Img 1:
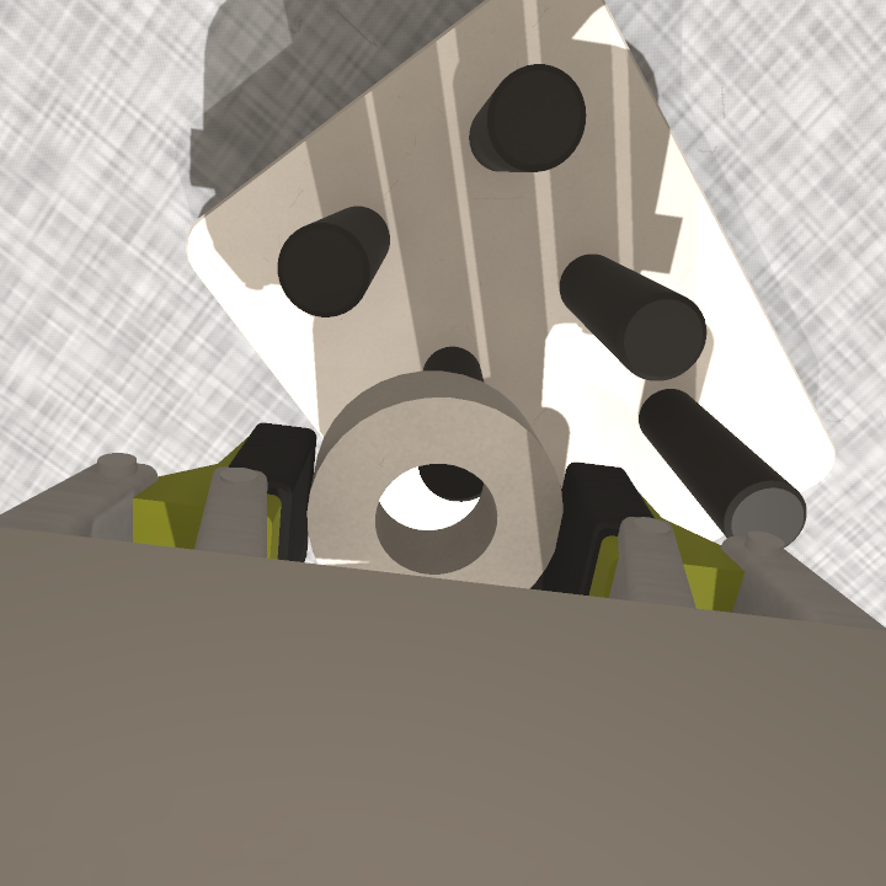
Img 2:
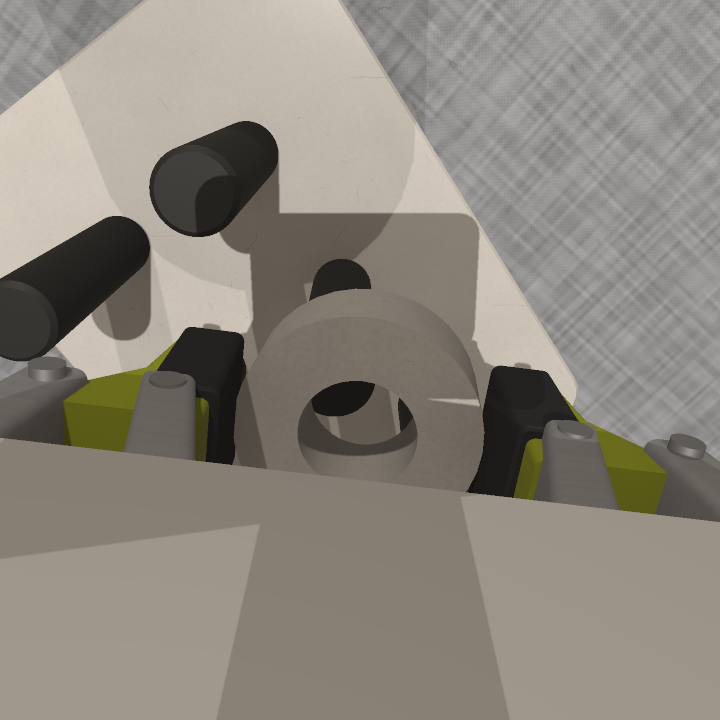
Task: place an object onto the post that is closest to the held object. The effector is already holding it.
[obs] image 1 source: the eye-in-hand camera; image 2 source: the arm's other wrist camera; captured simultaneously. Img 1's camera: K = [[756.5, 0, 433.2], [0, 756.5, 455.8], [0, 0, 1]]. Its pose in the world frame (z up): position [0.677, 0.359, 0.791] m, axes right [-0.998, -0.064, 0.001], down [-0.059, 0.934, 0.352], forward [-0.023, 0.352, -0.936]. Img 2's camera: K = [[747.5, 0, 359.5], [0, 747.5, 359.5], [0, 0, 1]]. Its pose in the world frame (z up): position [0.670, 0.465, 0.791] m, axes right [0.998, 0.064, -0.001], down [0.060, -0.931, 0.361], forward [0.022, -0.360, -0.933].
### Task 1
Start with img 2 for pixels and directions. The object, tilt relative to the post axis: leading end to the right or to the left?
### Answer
right
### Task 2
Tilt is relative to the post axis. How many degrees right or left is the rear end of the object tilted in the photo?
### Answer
4° left.
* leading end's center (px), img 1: [429, 481]
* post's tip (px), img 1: [460, 465]
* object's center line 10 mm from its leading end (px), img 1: [433, 504]
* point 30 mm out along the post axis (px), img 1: [467, 538]
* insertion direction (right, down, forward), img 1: [0.00, -0.35, 0.94]
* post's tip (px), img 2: [333, 381]
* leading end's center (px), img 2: [363, 396]
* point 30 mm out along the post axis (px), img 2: [327, 457]
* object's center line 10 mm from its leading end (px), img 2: [359, 420]
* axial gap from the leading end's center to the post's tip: 7 mm
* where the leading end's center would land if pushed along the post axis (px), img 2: [363, 380]
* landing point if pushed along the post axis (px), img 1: [429, 465]
